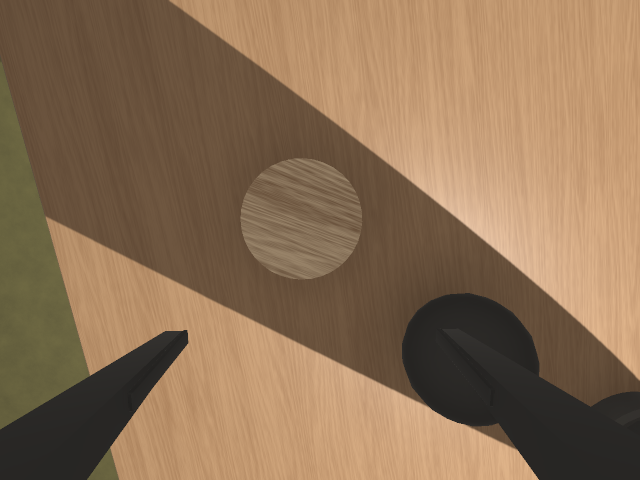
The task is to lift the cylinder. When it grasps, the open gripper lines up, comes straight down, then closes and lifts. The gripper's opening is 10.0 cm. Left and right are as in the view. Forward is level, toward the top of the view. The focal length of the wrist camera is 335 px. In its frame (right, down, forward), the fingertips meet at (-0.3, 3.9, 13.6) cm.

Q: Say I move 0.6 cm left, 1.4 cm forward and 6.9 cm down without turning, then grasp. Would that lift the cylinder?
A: No.

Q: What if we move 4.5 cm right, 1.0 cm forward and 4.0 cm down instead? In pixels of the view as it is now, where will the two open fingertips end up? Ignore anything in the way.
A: (303, 283) and (495, 282)

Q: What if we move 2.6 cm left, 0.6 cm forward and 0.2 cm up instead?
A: (118, 325) and (373, 323)

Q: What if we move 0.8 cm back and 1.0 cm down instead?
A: (197, 344) and (426, 342)
